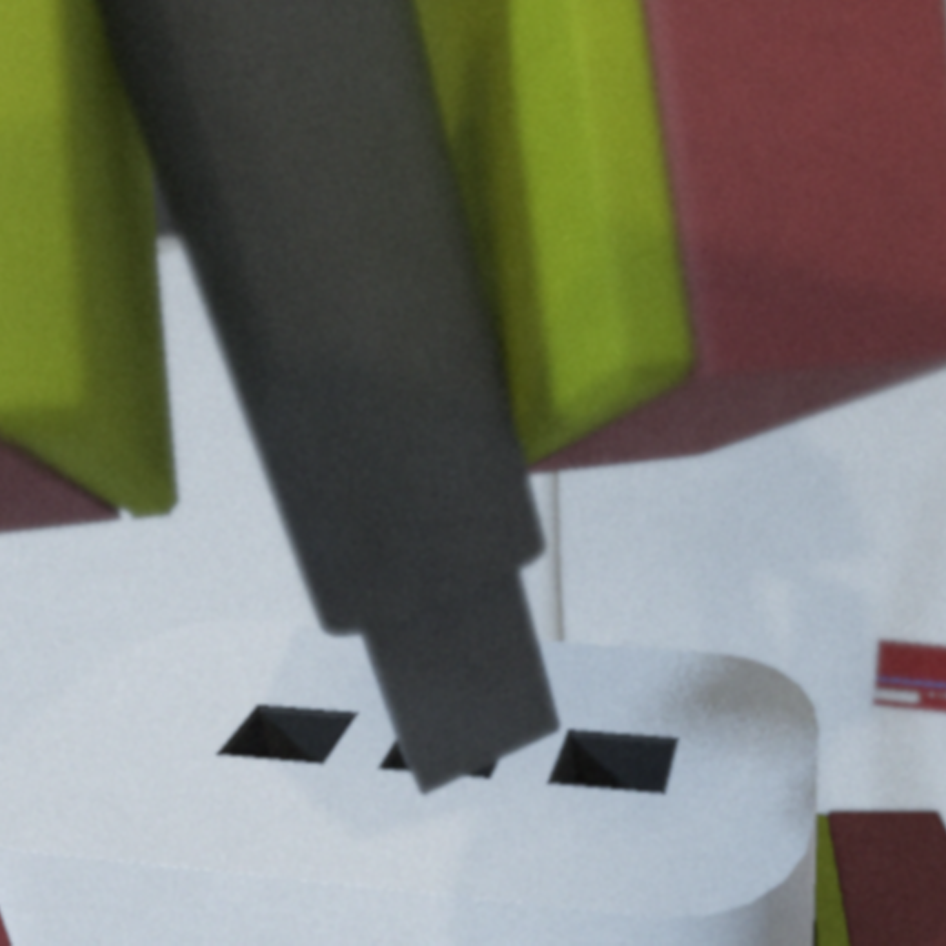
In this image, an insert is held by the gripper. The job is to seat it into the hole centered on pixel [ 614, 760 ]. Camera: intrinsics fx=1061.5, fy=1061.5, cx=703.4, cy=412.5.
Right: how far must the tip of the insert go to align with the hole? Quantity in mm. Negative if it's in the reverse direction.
+5.8
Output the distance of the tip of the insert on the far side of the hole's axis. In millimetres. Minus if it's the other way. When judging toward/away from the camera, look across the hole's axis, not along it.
-15.5
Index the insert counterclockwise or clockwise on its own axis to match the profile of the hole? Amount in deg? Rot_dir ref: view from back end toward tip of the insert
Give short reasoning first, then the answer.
Across its tip, its midline runs from (409, 770) to (545, 707)
Matched to the hole, that would run from (412, 739) to (548, 737)
So it's rolled about 37° counterclockwise
Answer: clockwise, 37°
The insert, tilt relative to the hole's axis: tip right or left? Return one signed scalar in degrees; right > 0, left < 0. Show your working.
Tip at (479, 738)
20 mm back along its center line: (318, 202)
If it were straight, that would be at (413, 188)
The difference has a component of 94.6 px left
At about 35.64 px/mm, that's 94.6 / 35.64 = 2.7 mm
Its back end leans asin(2.7 / 20) = 8° that way, so its tip points right
Answer: +8
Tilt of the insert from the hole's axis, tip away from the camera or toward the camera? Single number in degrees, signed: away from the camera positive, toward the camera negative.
+1
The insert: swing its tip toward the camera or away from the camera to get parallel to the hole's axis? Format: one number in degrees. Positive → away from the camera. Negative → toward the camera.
-1
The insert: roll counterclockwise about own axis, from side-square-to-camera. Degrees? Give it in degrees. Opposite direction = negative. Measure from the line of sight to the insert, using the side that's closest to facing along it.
+8
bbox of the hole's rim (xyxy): [552, 732, 673, 790]
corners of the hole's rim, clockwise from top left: (571, 732), (673, 740), (661, 790), (552, 780)
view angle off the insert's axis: 52°
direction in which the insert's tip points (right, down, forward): [0.14, 0.90, 0.42]
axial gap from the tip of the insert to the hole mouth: 14.9 mm
